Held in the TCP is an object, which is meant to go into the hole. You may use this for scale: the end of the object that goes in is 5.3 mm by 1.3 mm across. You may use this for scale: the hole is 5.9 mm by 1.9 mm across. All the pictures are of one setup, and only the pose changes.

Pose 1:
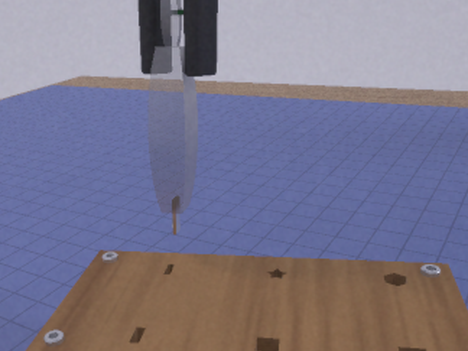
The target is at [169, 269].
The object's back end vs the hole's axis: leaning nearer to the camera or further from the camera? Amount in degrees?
further, 6 degrees
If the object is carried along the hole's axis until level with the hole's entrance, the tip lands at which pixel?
[178, 249]
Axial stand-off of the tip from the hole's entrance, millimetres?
6 mm

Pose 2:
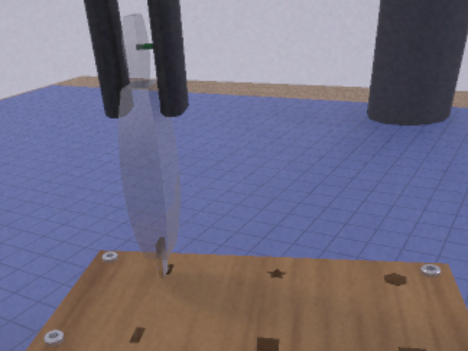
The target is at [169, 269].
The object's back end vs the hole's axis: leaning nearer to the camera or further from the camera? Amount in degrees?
0 degrees
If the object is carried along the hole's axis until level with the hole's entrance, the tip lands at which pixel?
[164, 277]
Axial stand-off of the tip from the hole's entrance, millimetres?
1 mm

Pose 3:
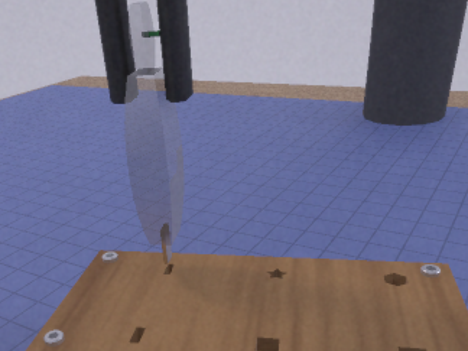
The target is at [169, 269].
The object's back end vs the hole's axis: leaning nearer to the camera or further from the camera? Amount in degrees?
0 degrees
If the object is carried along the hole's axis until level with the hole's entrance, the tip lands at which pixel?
[169, 269]
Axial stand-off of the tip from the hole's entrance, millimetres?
3 mm

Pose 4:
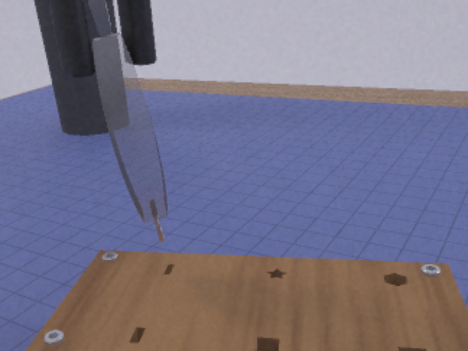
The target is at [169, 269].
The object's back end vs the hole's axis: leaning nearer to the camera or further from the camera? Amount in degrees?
further, 2 degrees
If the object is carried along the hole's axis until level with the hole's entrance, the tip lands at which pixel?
[165, 274]
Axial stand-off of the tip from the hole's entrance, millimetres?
12 mm

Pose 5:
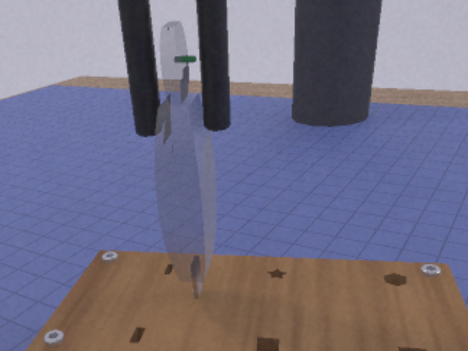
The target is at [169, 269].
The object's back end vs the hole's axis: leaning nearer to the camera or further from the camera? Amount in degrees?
nearer, 5 degrees
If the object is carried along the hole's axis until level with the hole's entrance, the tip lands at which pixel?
[198, 294]
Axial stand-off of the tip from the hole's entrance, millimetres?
0 mm

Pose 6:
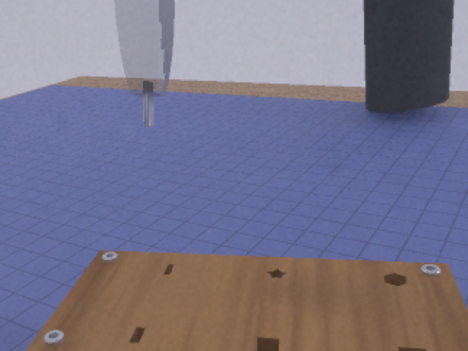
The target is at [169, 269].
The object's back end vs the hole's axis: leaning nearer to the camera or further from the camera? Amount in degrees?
further, 15 degrees
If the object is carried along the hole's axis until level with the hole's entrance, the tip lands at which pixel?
[165, 266]
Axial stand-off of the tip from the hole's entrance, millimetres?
41 mm

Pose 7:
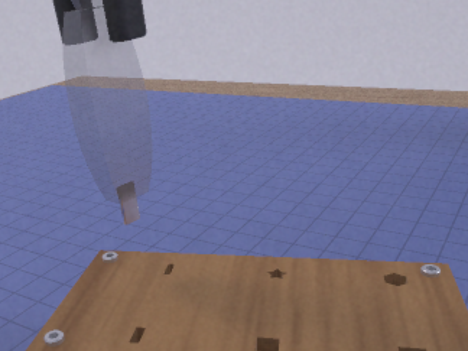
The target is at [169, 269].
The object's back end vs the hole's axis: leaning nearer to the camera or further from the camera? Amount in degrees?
further, 1 degree
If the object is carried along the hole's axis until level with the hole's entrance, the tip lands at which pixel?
[140, 274]
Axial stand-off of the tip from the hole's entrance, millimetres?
17 mm

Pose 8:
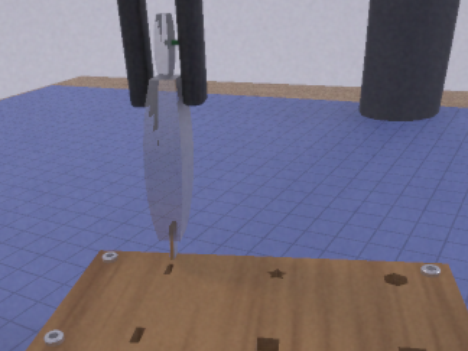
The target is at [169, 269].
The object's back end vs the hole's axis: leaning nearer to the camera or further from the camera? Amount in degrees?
further, 1 degree
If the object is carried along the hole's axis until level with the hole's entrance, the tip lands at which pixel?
[174, 256]
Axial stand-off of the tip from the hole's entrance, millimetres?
0 mm
